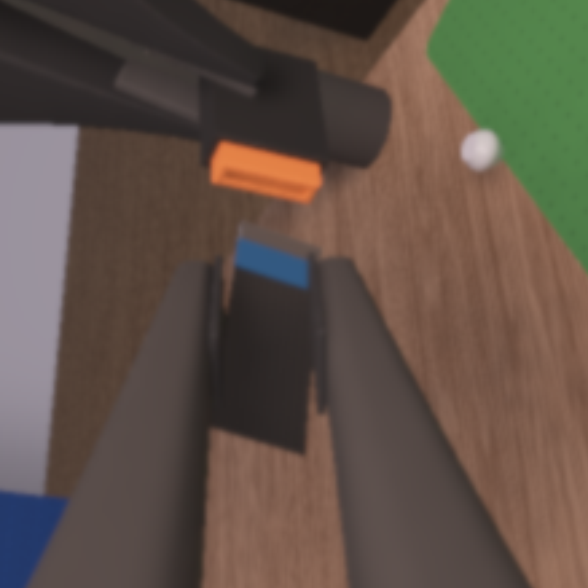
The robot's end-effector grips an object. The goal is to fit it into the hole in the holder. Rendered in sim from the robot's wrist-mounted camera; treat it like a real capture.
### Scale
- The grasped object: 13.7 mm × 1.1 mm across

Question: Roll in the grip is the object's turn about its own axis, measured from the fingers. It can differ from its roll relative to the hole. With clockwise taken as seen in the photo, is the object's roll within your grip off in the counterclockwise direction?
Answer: No

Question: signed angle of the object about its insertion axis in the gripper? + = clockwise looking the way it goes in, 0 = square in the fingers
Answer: +21.9°

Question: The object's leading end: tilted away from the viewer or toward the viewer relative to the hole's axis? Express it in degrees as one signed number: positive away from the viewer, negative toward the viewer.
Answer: +6.0

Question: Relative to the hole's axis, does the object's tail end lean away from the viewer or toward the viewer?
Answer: toward

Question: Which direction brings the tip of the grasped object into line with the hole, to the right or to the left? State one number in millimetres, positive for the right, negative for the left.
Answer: -1.6

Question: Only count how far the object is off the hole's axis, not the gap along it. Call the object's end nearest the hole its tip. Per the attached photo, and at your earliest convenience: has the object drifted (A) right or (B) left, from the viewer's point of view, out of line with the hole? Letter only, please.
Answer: A

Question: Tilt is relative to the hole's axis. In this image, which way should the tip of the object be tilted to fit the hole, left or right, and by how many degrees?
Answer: Left, 8.2 degrees

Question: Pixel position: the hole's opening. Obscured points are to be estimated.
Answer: x=267, y=184

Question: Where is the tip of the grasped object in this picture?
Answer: x=281, y=236

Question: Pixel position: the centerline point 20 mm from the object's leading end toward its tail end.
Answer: x=270, y=329

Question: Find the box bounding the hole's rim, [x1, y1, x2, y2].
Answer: [224, 171, 308, 197]

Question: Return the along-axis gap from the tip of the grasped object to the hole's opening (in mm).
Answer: 12.7 mm

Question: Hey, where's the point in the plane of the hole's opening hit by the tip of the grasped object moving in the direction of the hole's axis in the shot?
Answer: x=276, y=180
